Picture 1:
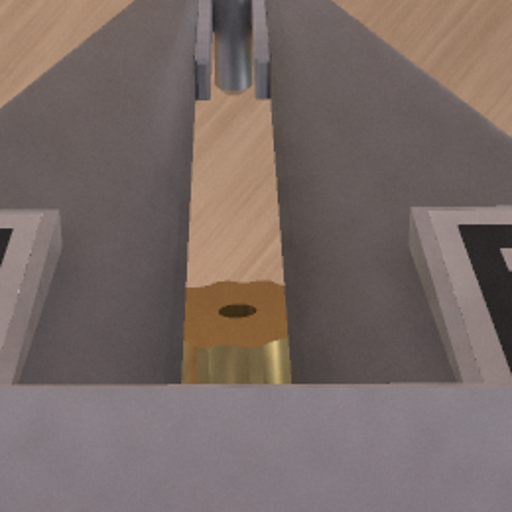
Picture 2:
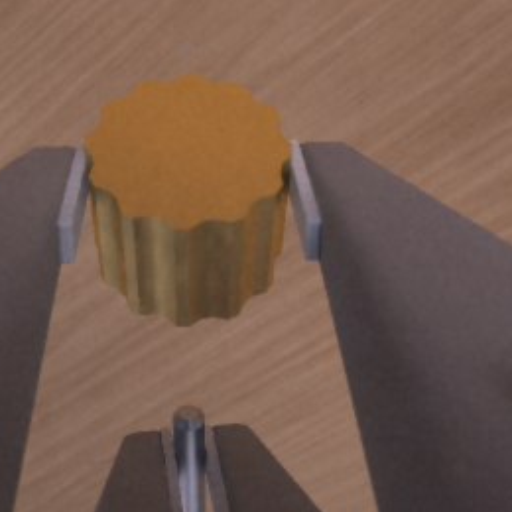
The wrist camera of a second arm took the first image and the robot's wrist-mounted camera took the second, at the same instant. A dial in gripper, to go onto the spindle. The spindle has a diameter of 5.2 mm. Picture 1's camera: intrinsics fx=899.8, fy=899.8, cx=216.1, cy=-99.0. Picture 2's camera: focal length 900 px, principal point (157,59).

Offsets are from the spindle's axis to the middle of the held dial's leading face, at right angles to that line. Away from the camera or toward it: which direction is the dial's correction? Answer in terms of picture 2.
Toward the camera.
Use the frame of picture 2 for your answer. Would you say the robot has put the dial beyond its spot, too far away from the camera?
Yes
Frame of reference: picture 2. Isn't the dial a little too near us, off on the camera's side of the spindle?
No
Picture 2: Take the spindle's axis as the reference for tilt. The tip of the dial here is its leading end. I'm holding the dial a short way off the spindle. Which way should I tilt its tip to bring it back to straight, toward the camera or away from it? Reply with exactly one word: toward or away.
toward
